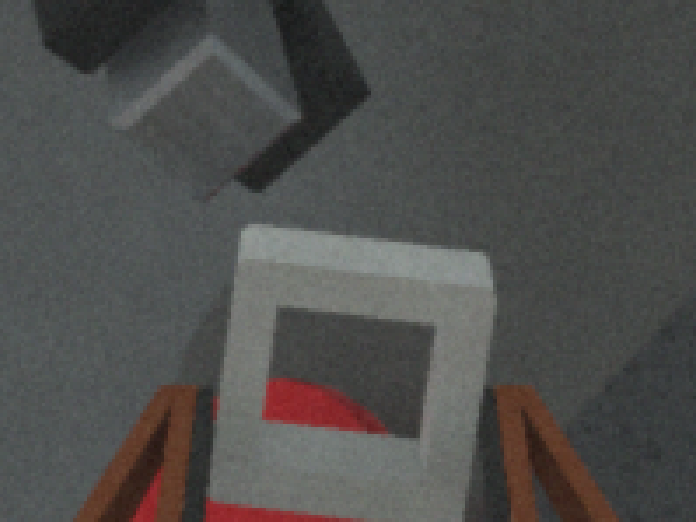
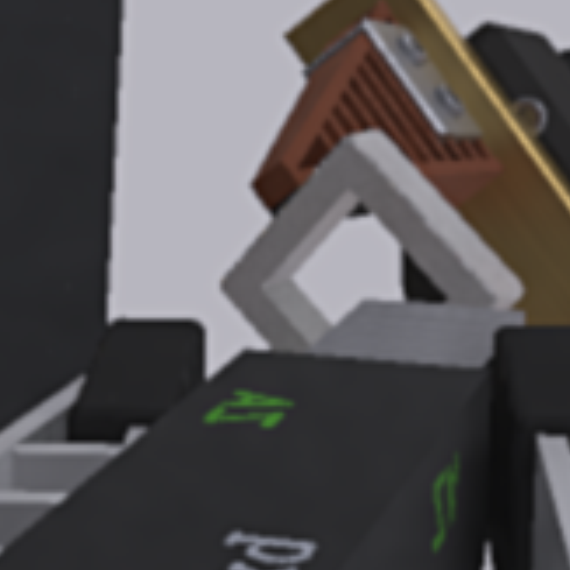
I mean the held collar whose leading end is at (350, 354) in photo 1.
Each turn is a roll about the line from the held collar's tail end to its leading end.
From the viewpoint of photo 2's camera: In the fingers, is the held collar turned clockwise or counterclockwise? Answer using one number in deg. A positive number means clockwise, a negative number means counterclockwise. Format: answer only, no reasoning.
-7.7

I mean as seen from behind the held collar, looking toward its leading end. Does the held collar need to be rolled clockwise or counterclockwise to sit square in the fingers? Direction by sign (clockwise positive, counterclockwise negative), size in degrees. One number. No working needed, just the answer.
-7.7

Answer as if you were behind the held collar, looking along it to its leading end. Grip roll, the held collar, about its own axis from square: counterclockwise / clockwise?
clockwise

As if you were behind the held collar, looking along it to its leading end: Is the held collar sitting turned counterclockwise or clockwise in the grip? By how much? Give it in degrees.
clockwise, 7.7°
